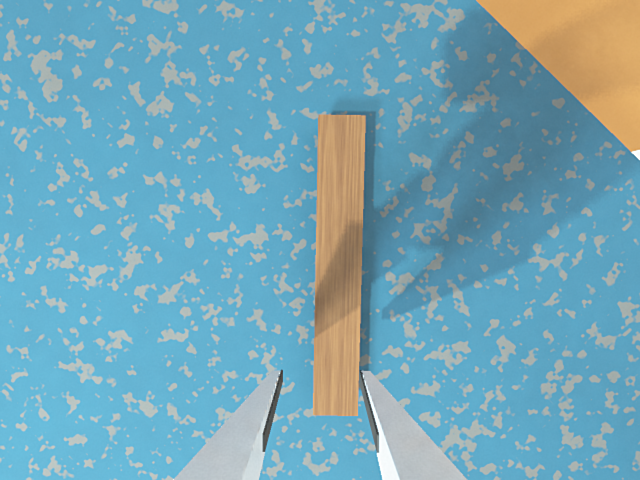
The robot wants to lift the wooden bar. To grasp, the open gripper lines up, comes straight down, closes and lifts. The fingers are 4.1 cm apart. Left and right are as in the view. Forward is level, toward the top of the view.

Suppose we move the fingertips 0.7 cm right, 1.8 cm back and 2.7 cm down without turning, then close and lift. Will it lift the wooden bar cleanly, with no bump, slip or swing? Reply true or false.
true
